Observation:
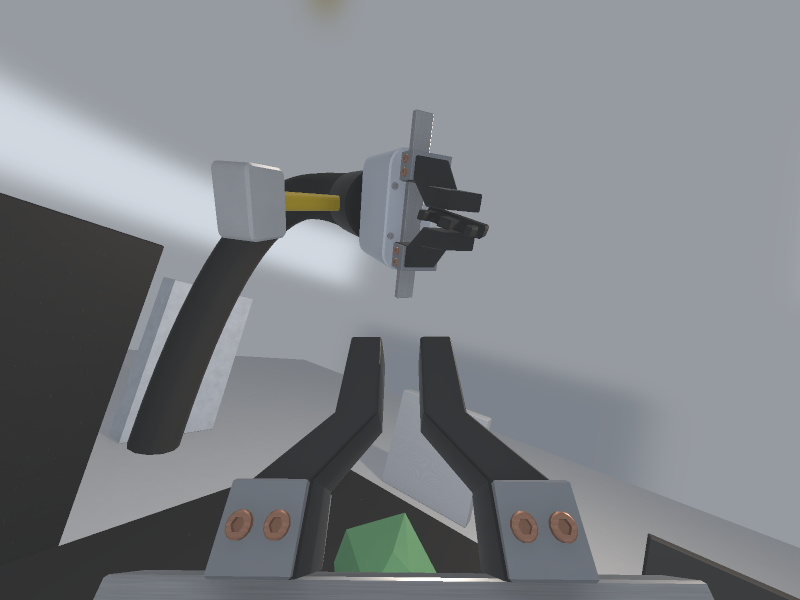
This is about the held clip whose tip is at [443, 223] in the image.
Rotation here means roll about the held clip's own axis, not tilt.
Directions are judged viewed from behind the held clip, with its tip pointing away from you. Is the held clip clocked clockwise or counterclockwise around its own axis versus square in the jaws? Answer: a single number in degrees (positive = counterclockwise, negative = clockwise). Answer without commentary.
12
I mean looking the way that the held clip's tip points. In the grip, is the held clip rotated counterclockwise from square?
yes
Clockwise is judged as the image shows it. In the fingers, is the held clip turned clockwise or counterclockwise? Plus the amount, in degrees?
clockwise, 12°
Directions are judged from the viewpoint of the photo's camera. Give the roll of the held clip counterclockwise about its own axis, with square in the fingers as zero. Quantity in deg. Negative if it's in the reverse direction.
-12
